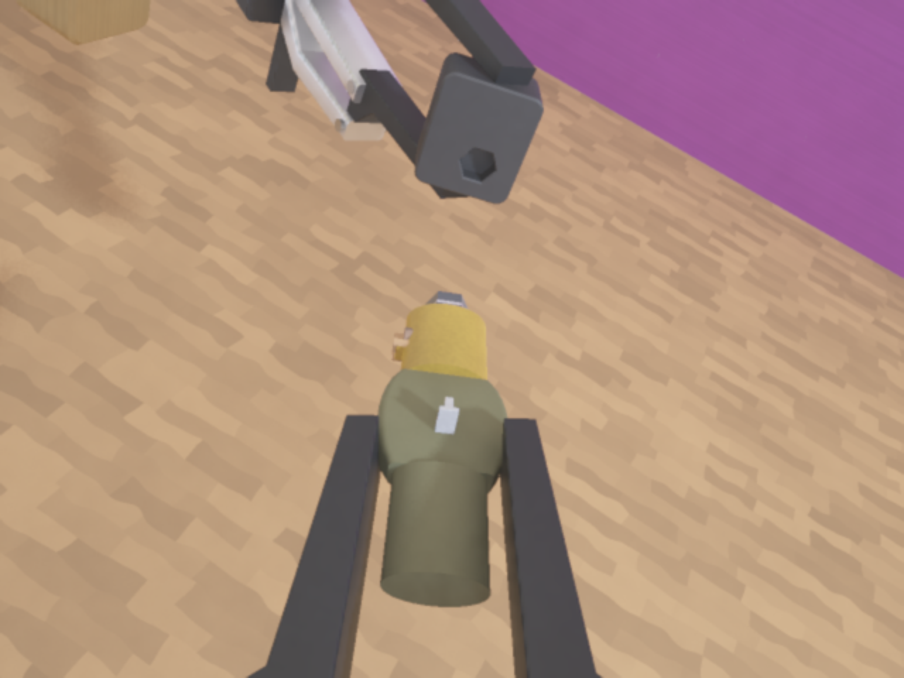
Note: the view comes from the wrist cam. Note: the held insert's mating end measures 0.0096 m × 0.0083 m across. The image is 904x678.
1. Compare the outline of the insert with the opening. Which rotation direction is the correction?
Clockwise
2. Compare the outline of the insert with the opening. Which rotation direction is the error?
Counterclockwise
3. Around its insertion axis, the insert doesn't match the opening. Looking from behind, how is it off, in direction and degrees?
Counter-clockwise by 9°
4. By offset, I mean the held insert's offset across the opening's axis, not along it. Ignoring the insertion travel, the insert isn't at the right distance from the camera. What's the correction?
Move it farther from the camera.
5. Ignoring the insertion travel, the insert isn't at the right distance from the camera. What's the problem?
It's too close to the camera.
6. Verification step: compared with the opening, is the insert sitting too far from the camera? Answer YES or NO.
NO
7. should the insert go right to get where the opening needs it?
yes
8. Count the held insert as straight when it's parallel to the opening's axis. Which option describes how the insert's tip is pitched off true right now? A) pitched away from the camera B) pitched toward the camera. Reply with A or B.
A
